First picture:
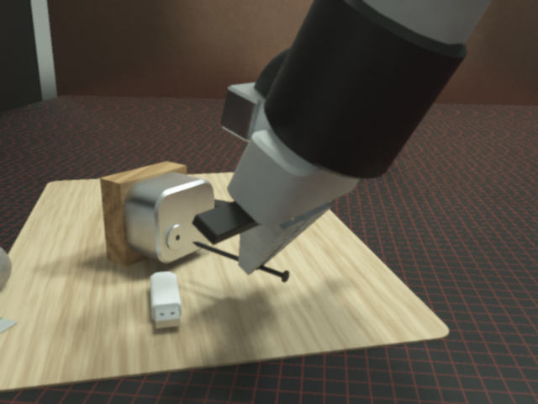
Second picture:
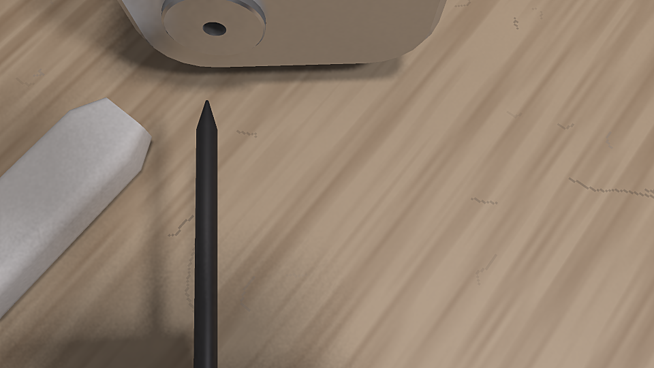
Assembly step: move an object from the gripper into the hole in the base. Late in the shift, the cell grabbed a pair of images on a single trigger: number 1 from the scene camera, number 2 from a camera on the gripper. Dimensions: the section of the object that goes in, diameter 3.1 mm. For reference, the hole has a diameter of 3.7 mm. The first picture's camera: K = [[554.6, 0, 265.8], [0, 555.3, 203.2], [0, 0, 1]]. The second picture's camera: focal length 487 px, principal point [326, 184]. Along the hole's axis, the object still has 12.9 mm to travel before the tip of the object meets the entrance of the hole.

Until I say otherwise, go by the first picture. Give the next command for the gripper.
Swing the object's rear end 2.6° toward the camera, pivoting on its tip. Move the object 0.07 cm away from the camera. Then push it straight in.
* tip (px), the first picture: [192, 242]
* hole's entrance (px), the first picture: [177, 237]
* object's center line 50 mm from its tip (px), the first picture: [259, 266]
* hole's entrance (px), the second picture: [214, 29]
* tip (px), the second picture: [207, 100]
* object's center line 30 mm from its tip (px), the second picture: [205, 306]
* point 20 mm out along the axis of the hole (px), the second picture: [209, 146]
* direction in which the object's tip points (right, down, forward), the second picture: [-0.06, -0.97, 0.25]
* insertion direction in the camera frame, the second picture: [-0.03, -0.96, 0.29]
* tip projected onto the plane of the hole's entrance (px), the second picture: [210, 27]
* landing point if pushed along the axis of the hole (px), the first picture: [177, 237]
